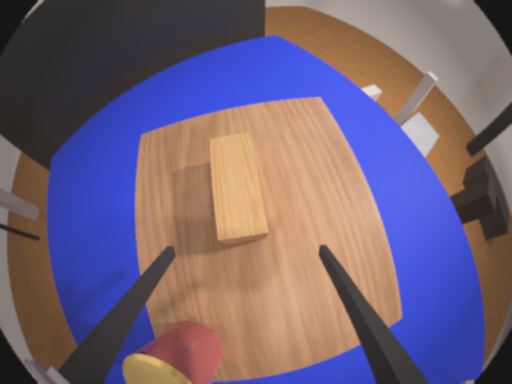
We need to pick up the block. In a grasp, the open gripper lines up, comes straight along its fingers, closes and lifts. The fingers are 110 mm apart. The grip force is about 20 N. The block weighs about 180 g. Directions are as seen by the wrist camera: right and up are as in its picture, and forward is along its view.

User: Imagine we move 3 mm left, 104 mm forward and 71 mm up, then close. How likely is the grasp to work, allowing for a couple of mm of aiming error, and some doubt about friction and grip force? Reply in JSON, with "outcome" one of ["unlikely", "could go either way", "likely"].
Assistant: {"outcome": "likely"}
